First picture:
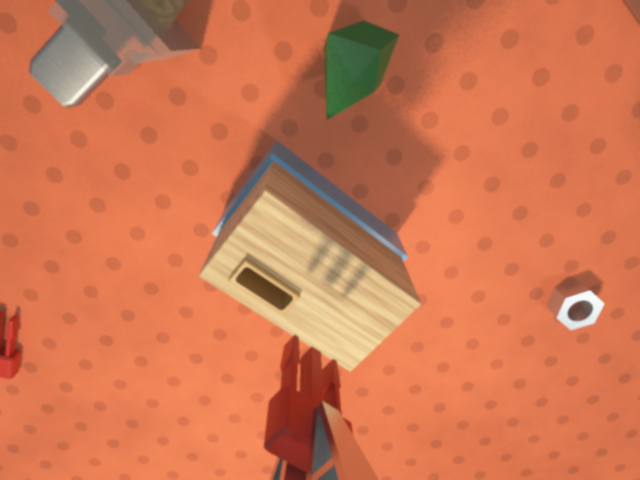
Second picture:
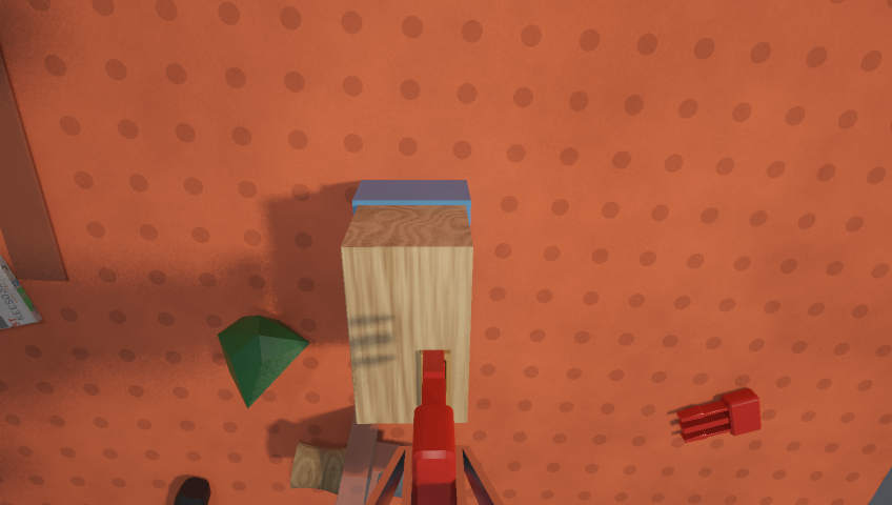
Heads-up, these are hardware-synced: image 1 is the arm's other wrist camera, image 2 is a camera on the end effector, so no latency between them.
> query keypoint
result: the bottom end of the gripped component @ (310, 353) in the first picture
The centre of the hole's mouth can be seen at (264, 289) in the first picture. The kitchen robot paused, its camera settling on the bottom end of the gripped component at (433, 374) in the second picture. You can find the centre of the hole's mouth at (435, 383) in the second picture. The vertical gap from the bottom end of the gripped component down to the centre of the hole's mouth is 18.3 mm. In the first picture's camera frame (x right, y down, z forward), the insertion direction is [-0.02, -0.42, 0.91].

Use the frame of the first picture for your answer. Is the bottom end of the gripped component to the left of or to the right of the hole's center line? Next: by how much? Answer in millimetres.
right, 16 mm

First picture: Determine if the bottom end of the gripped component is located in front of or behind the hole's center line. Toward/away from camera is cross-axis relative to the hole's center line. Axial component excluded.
behind

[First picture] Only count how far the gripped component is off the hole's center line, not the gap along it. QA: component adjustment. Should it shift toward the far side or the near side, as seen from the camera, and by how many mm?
Near side, 10 mm

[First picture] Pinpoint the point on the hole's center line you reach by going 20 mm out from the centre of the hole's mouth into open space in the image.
(257, 326)

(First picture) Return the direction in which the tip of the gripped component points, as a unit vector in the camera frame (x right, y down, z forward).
[-0.02, -0.42, 0.91]

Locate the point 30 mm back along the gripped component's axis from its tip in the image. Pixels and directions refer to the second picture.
(433, 469)

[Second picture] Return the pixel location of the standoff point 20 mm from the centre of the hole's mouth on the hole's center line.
(435, 432)

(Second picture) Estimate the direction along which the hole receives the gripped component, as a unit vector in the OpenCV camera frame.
[-0.02, -0.42, 0.91]

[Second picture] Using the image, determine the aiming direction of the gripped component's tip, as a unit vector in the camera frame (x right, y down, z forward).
[-0.02, -0.42, 0.91]

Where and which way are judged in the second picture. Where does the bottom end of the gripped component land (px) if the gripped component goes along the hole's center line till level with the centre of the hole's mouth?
(433, 334)

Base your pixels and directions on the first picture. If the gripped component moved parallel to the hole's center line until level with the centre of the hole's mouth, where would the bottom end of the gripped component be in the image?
(310, 317)

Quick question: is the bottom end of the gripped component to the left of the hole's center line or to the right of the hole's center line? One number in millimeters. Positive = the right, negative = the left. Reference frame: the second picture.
0
